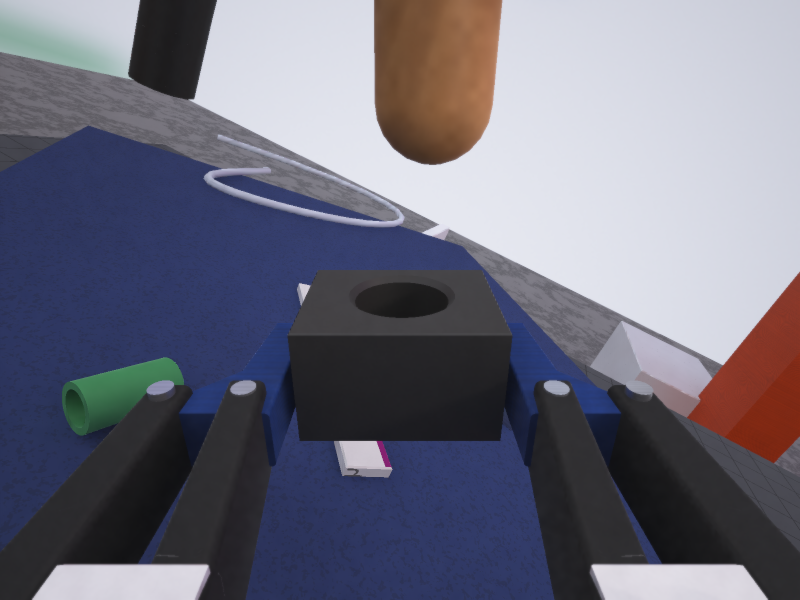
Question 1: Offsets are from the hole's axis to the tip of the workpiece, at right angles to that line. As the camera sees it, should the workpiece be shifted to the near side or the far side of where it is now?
the far side
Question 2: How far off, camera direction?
7.7 mm too close to the camera.
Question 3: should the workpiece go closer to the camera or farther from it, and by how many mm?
farther from the camera, 7.7 mm
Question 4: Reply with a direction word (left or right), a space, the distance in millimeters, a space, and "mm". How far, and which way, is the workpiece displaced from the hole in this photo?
right 5.4 mm
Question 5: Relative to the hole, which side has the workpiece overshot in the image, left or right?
Right
